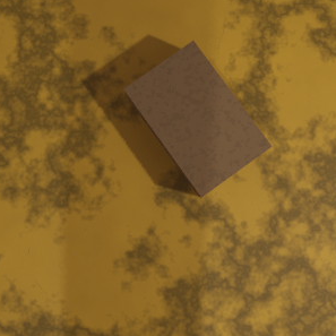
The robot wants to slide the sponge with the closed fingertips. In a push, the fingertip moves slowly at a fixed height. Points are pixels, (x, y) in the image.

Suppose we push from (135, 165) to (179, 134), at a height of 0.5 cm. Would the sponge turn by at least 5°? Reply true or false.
false

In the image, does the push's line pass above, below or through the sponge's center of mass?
Through it

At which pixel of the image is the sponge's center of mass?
(196, 120)
